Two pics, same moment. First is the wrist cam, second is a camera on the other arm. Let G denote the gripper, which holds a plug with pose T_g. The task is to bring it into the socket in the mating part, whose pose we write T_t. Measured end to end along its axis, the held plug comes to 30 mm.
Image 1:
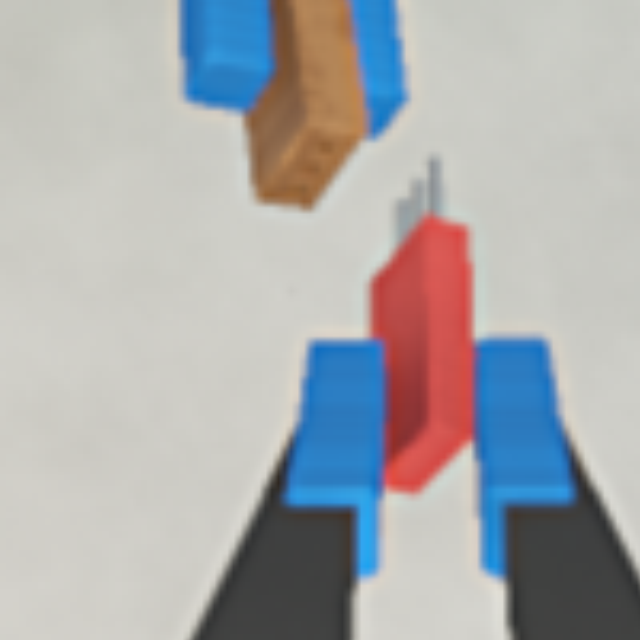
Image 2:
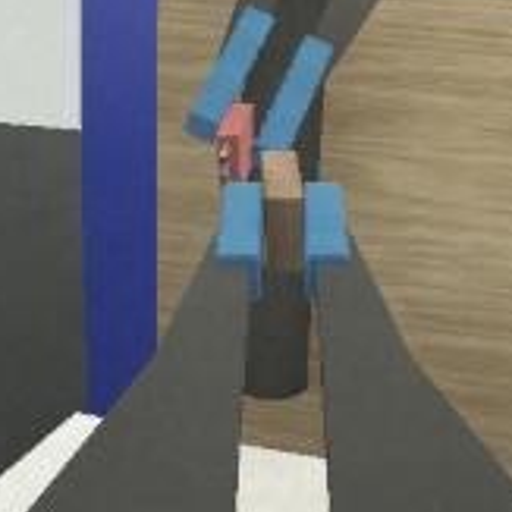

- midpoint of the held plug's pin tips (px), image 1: (417, 181)
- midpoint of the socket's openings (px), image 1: (310, 170)
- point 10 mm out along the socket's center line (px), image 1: (323, 263)
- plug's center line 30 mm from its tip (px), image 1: (423, 463)
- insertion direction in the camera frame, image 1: [-0.14, -0.84, 0.52]
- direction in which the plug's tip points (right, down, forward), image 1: [-0.02, -0.82, 0.57]
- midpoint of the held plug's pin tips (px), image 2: (223, 177)
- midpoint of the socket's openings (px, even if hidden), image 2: (278, 183)
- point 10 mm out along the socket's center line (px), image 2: (276, 165)
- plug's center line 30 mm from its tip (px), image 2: (242, 129)
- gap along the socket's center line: 0 mm
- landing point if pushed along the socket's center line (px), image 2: (223, 178)
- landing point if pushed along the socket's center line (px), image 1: (417, 178)
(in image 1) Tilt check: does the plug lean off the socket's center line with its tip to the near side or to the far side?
far side
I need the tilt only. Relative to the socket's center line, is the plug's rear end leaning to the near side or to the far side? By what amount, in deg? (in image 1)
near side, 3.6°
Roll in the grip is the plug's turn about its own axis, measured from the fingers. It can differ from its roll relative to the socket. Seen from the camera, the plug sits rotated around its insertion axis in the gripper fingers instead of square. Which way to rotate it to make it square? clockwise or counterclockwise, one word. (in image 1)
counterclockwise
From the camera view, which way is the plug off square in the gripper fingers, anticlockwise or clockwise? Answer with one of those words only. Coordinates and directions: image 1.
clockwise
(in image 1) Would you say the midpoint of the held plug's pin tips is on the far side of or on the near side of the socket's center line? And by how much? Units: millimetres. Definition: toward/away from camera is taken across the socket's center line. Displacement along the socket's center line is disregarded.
far side, 4 mm
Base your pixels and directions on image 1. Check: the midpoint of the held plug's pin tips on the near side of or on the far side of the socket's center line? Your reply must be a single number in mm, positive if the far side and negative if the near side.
4
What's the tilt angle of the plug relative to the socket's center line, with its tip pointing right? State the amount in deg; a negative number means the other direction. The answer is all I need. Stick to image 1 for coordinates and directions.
6.7
